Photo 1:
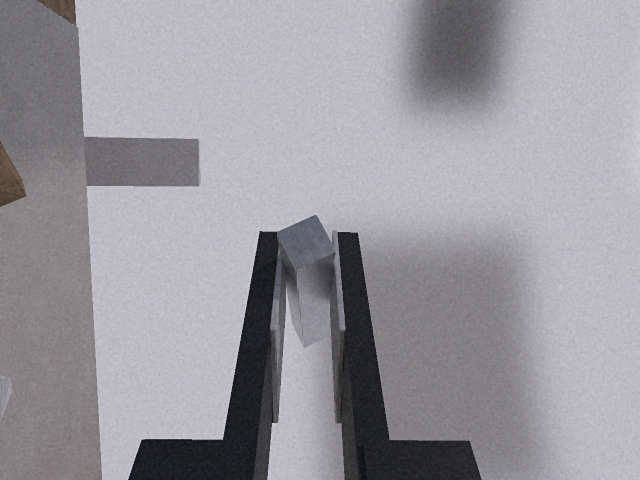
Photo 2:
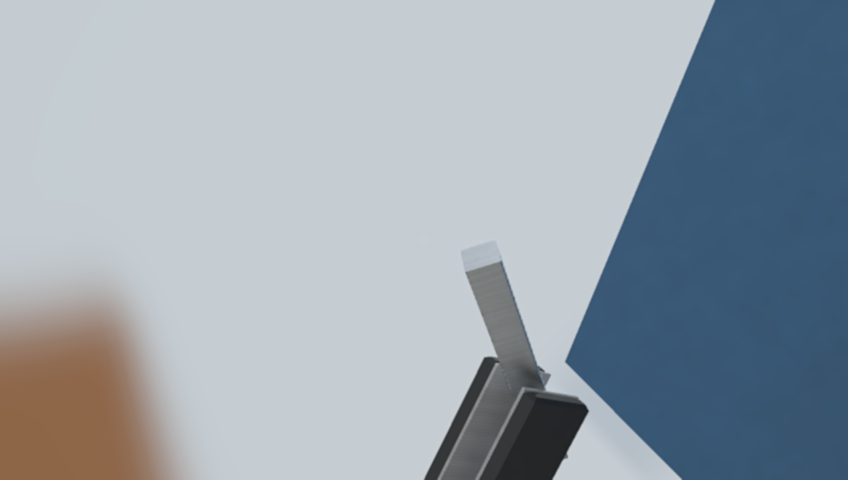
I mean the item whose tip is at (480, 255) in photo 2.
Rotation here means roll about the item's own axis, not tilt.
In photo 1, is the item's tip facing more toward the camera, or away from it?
away
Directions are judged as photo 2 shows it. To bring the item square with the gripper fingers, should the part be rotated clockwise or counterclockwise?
counterclockwise
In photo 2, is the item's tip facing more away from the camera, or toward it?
toward
